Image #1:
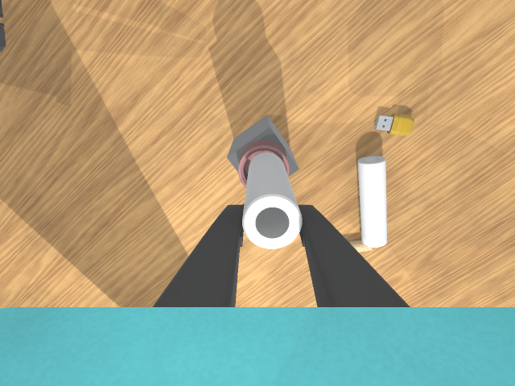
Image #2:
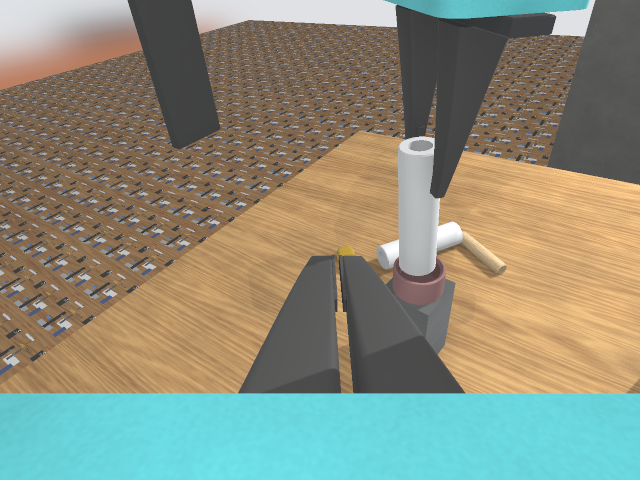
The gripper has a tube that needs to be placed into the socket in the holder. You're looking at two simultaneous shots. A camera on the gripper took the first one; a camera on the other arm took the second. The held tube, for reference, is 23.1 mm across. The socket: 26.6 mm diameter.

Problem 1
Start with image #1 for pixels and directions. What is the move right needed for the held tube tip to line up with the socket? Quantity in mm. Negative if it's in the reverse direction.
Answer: -1.8

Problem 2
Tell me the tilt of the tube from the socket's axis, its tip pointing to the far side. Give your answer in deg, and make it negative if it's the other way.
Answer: 3
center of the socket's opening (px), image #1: x=263, y=171
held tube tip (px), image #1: x=266, y=170
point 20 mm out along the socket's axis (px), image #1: x=264, y=181
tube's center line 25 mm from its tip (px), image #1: x=267, y=181
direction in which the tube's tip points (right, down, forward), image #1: [0.00, -0.31, 0.95]
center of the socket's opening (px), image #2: x=419, y=266
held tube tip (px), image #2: x=417, y=263
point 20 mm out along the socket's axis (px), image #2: x=421, y=242
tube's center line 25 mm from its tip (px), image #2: x=418, y=233
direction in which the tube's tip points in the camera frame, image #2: [0.12, 0.78, 0.61]
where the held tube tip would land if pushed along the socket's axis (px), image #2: x=417, y=265
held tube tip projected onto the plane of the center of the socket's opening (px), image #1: x=266, y=169

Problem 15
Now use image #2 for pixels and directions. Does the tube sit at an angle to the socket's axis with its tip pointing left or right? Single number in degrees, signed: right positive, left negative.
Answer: 3

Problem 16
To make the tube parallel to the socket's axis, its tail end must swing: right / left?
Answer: right
